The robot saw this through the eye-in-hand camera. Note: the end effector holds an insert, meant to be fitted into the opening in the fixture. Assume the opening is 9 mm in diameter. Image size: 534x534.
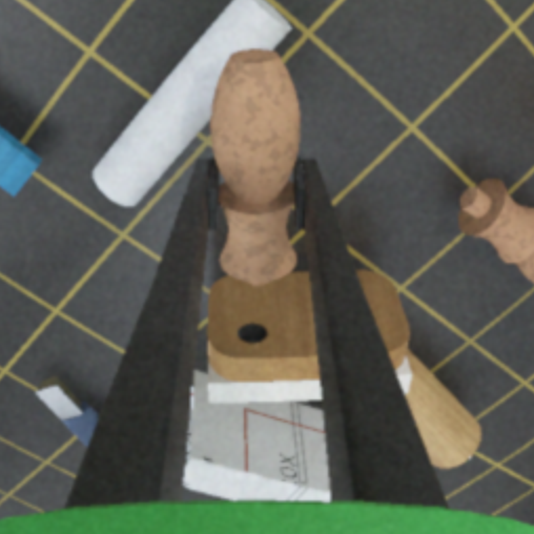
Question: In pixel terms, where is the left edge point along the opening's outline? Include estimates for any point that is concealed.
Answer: (237, 333)
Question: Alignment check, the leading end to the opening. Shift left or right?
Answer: left
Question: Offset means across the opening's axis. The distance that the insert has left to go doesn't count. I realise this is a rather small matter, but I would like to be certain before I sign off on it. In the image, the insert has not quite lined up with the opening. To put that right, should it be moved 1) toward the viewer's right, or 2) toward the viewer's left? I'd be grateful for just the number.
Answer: 2
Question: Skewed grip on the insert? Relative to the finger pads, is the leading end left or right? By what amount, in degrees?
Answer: right, 1°
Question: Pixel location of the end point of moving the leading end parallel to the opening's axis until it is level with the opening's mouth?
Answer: (258, 331)
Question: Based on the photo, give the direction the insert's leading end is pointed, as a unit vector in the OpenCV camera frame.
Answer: [0.02, 0.87, 0.49]
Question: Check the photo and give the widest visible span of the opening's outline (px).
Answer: 31 px
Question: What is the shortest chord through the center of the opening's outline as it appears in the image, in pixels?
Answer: 20 px
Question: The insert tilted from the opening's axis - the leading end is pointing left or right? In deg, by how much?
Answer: right, 1°
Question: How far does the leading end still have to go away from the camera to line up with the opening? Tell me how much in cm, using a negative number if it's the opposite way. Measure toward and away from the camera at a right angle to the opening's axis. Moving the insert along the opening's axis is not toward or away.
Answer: -0.1
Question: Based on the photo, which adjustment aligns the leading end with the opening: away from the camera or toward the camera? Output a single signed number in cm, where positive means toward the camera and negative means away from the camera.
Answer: 0.1
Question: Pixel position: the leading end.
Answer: (258, 276)
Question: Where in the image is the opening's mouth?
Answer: (252, 333)
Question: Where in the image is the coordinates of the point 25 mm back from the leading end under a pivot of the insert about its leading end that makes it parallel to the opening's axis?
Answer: (258, 197)
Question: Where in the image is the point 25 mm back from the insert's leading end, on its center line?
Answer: (256, 198)
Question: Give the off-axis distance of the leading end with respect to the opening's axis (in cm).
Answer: 0.2 cm
